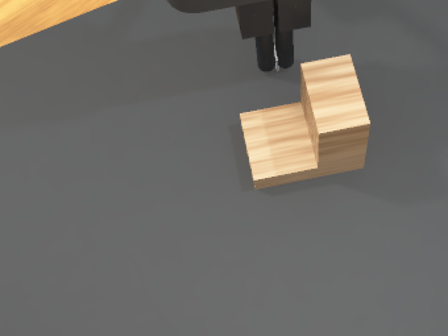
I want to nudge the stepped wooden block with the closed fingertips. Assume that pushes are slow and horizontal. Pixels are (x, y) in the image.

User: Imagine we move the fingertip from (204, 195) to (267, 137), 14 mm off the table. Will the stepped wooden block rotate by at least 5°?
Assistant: Yes
